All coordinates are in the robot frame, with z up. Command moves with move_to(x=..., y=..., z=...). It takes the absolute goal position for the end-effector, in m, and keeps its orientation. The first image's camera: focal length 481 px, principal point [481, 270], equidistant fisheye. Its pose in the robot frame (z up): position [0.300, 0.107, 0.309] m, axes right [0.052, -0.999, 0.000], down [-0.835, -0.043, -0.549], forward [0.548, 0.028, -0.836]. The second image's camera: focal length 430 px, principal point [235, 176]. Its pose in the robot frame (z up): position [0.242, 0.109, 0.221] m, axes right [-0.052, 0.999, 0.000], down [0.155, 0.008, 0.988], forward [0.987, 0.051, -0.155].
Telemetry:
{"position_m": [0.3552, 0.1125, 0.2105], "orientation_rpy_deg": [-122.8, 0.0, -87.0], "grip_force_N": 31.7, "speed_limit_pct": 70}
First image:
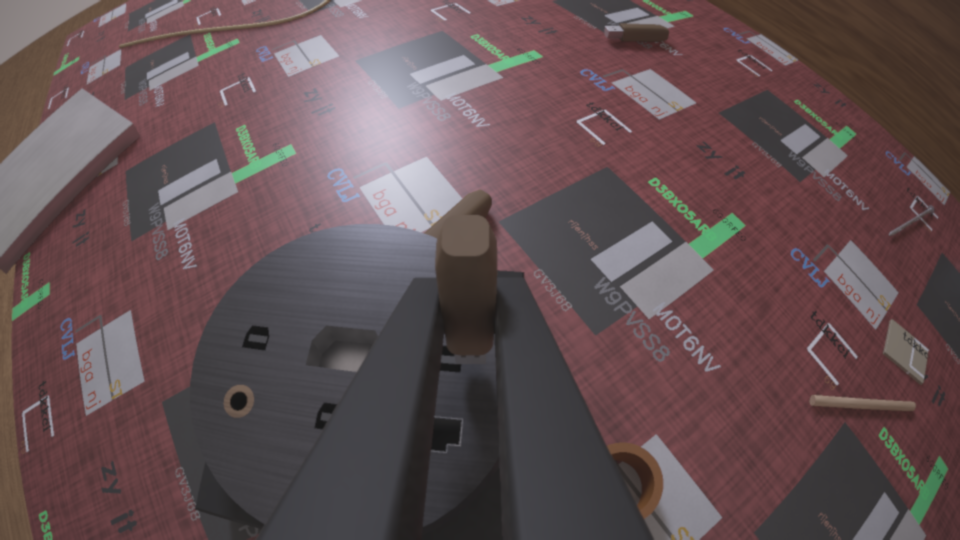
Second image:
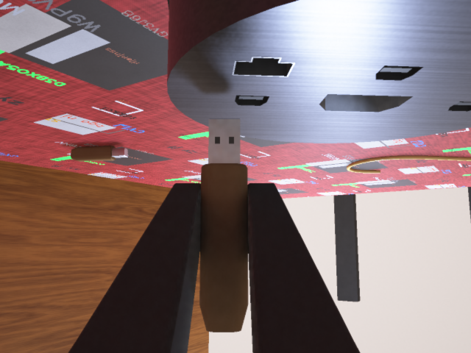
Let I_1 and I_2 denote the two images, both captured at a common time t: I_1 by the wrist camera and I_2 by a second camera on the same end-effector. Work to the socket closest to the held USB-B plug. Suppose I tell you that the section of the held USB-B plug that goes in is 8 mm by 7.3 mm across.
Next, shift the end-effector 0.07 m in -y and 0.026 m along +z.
move_to(x=0.3552, y=0.0425, z=0.2365)

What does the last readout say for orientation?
[-122.8, 0.0, -87.0]
